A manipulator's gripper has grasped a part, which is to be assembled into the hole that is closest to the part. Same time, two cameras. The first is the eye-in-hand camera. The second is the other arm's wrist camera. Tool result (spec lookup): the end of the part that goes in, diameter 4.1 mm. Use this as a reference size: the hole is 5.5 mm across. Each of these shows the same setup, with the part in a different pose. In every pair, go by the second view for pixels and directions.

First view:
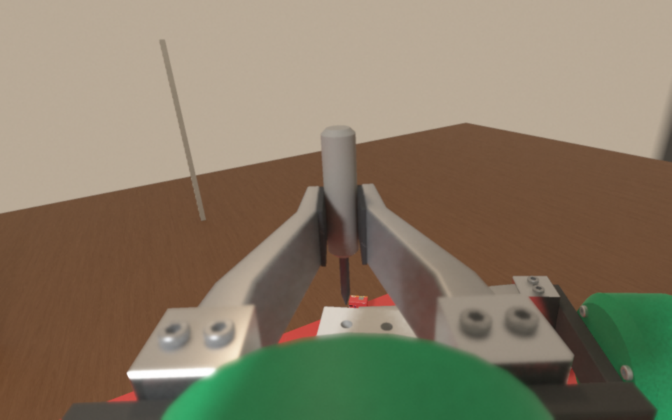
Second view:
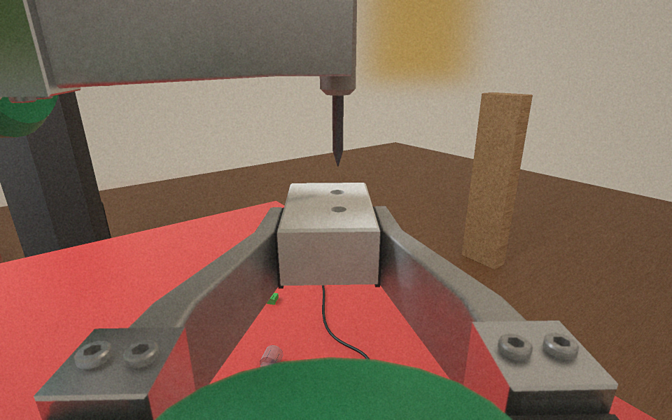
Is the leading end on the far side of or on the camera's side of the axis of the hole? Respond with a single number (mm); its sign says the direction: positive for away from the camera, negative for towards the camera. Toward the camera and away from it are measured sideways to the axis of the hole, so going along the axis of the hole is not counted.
-0.2
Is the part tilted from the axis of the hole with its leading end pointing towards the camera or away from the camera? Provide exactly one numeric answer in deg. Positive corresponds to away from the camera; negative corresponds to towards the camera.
-0.1
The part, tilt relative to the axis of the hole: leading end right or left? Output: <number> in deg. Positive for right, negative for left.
0.0
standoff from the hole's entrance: 10.6 mm

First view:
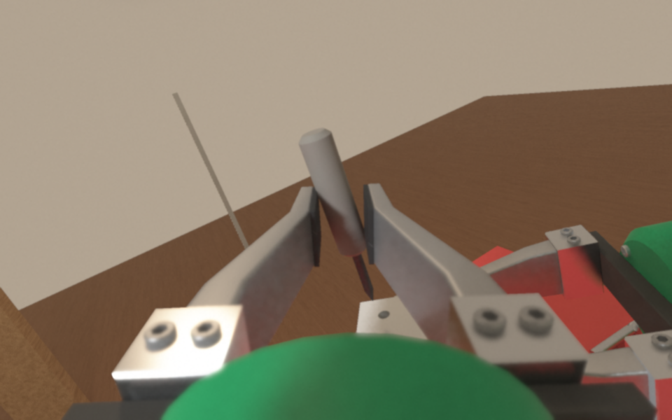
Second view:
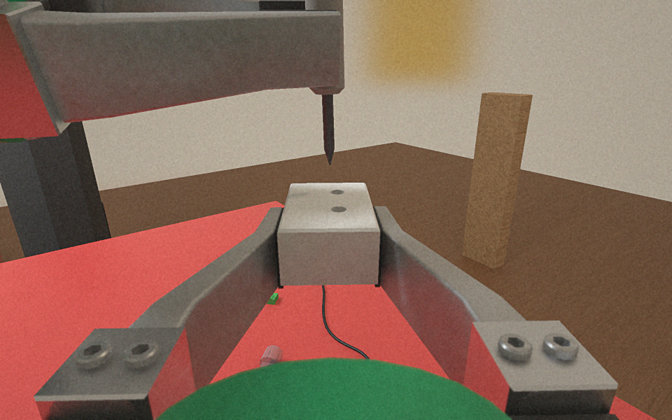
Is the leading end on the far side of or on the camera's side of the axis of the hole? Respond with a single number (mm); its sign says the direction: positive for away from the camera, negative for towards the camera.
2.2
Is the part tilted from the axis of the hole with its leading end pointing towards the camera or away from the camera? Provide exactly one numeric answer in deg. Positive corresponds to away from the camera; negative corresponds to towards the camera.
-1.2
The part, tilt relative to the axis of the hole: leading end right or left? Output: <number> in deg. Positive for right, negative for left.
1.5
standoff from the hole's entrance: 10.6 mm
